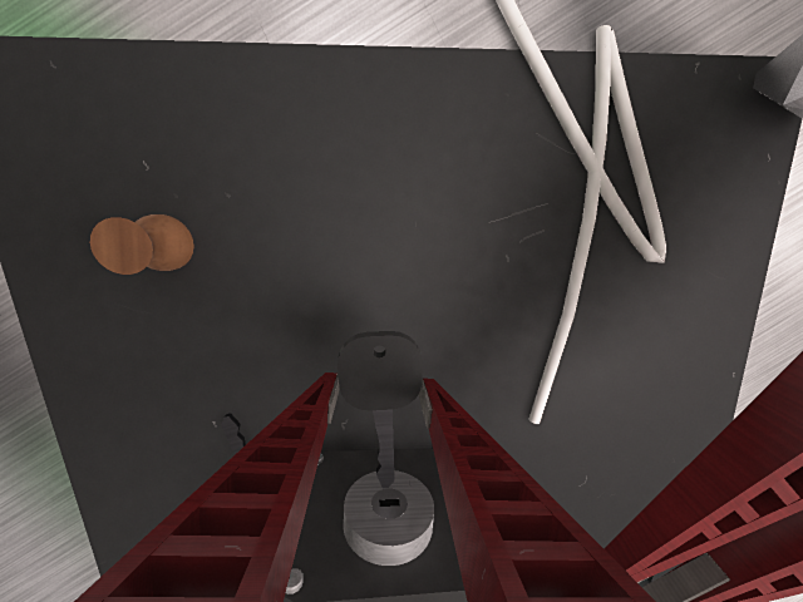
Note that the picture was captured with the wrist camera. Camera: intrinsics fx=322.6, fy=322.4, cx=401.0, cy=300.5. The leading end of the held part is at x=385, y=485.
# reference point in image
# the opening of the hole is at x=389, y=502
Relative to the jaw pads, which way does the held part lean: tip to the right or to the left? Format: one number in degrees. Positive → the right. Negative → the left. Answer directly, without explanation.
7

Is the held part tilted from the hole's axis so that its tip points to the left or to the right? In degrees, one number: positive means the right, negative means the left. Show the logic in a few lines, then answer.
Tip at x=385, y=485
50 mm back along its center line: x=379, y=357
If it were straight, that would be at x=394, y=352
The difference has a component of 13.6 px to the left
At about 3.2 px/mm, that's 13.6 / 3.2 = 4.2 mm
Its rear end leans asin(4.2 / 50) = 5° that way, so its tip points to the right
Answer: 5

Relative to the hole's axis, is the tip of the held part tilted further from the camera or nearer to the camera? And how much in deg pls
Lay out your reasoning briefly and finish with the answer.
If it were straight, the held part would be seen about 48° from end-on
It's seen about 43° from end-on
Its rear end leans 48 - 43 = 5° nearer to the camera, so its tip points further from the camera
Answer: 5° further

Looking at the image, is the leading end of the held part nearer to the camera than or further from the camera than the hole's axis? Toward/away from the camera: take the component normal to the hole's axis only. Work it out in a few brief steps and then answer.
Tip at x=385, y=485, hole at x=389, y=502
Gap along the axis ≈ 4.3 mm
Pushed straight in, it lands at x=384, y=495
Its miss has a component of 7.0 px further from the camera
Scale that way ≈ 2.33 px/mm
Offset = 7.0 / 2.33 = 3.0 mm
Answer: Further

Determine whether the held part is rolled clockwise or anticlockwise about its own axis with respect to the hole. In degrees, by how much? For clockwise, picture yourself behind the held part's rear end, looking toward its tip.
3° clockwise
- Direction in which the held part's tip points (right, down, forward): [0.02, 0.95, 0.30]
